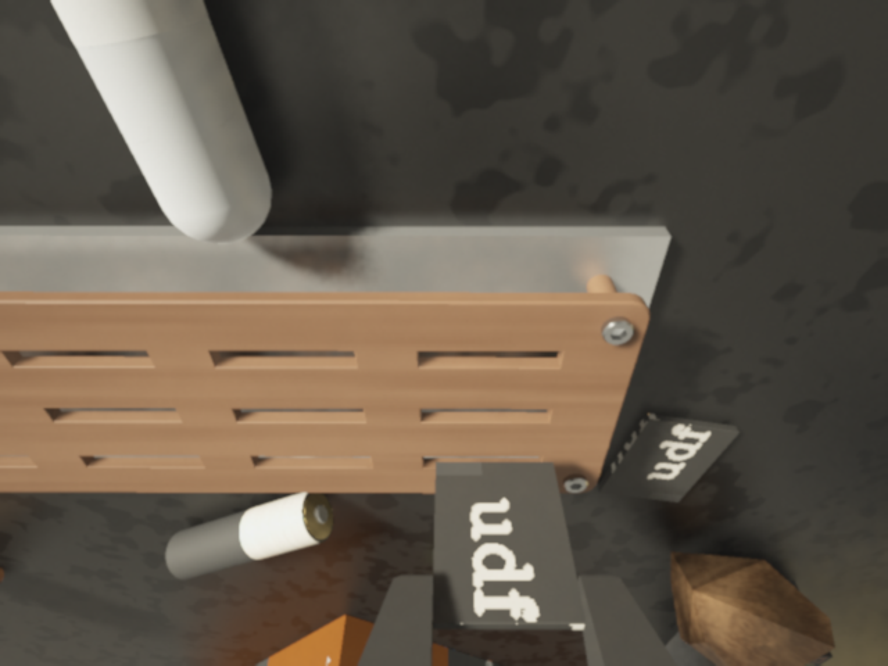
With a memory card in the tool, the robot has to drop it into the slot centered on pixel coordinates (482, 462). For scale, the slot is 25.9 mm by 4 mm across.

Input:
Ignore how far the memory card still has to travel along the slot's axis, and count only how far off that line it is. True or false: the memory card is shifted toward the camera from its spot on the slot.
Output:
True

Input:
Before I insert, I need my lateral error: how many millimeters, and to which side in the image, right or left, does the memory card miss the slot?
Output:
2.5 mm, right

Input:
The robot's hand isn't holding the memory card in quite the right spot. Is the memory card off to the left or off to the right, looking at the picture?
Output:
It's off to the right.

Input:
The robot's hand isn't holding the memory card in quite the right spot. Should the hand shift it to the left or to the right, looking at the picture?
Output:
It should shift it to the left.

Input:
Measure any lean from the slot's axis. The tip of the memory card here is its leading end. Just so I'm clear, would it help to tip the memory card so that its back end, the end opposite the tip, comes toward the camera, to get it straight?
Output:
No

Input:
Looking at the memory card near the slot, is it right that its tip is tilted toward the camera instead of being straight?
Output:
No

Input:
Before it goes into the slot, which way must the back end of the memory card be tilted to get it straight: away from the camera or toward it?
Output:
The back end must be tilted 3.2° away from the camera.
